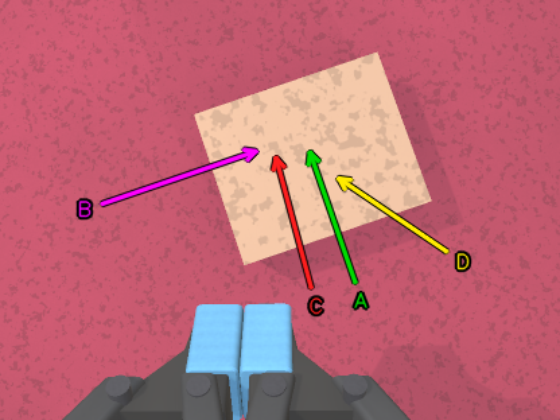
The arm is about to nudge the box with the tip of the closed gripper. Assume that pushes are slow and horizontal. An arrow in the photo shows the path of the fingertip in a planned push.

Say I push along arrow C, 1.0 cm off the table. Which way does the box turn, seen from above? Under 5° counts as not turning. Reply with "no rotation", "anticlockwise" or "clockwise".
clockwise
